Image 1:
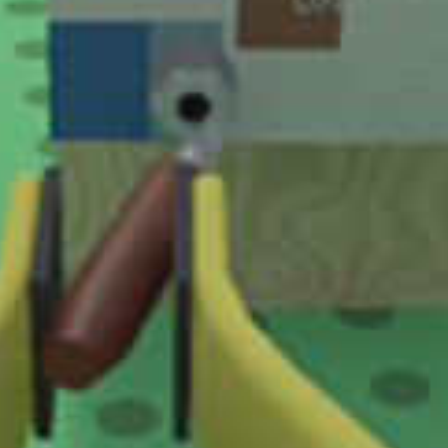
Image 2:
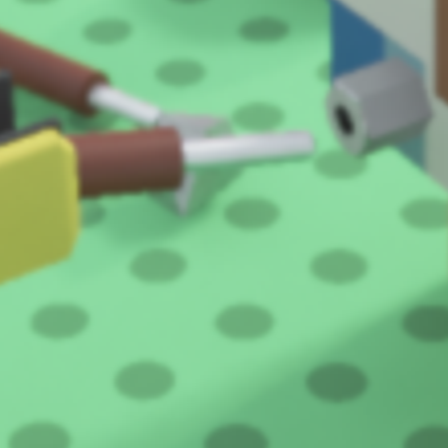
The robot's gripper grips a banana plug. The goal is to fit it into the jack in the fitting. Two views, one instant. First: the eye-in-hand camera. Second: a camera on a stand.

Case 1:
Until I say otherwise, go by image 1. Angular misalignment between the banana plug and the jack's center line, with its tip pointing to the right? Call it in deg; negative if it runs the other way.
+12

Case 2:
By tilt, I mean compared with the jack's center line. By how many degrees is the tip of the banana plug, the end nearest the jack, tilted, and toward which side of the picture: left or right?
12° to the right

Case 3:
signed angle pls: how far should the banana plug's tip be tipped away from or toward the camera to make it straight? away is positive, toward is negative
-9°

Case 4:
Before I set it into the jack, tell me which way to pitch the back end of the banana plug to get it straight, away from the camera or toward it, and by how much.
Away from the camera by 9°

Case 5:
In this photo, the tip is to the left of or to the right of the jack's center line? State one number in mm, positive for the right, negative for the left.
+1.7

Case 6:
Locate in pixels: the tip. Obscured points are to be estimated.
(208, 135)

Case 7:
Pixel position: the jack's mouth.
(193, 107)

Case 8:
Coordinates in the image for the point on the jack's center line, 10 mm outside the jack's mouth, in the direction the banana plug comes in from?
(194, 148)

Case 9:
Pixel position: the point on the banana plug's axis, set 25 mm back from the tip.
(160, 216)

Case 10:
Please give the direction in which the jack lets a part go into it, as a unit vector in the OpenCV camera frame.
[0.01, -0.39, 0.92]

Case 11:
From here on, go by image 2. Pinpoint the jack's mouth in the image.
(344, 120)

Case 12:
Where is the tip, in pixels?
(311, 144)

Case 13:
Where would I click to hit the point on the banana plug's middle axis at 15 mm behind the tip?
(197, 155)

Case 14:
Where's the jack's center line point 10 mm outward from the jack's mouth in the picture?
(277, 145)

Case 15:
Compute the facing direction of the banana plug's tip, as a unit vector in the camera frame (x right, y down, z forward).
[0.95, -0.07, 0.29]

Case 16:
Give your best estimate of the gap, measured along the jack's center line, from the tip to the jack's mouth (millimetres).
6.1

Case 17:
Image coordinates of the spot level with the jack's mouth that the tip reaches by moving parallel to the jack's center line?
(352, 129)

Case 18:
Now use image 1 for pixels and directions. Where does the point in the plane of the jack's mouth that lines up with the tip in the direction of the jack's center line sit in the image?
(207, 110)

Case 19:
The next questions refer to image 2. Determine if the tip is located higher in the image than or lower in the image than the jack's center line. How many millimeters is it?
1.4 mm lower

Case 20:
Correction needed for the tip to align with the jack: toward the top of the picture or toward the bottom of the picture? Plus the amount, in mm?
1.4 mm up

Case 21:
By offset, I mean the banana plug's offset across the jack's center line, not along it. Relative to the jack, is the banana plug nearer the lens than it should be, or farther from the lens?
Nearer
